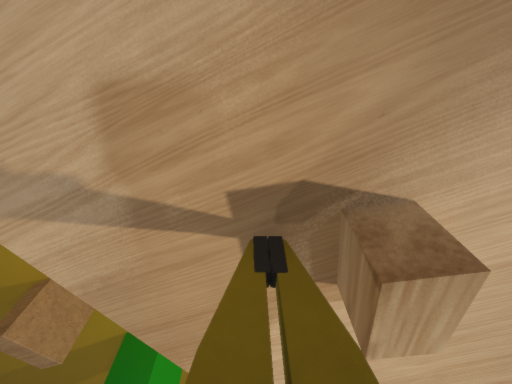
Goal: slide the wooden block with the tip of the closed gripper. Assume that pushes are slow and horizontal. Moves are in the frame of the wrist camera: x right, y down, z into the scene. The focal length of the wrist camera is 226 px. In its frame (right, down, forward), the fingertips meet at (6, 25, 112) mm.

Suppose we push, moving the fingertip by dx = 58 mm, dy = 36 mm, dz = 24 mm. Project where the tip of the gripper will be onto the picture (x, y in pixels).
(360, 294)

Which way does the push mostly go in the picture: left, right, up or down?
right

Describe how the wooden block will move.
It slides, and turns counterclockwise by about 35° (seen from above).

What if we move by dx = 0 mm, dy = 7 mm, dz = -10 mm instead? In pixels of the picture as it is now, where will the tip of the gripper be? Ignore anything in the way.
(268, 264)

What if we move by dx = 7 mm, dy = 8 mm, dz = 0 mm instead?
(280, 259)

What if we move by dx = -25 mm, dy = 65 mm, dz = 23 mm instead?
(223, 343)

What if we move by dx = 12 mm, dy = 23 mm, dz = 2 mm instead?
(290, 287)
